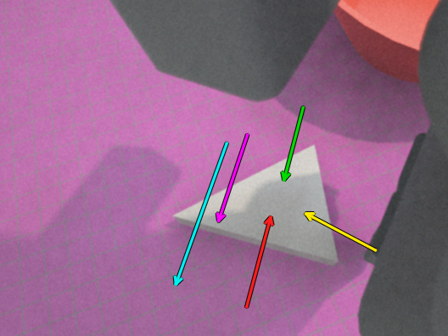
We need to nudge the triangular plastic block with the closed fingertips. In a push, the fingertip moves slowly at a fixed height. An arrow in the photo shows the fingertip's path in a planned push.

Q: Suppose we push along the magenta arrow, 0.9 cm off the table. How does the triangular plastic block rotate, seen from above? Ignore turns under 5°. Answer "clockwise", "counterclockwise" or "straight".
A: counterclockwise
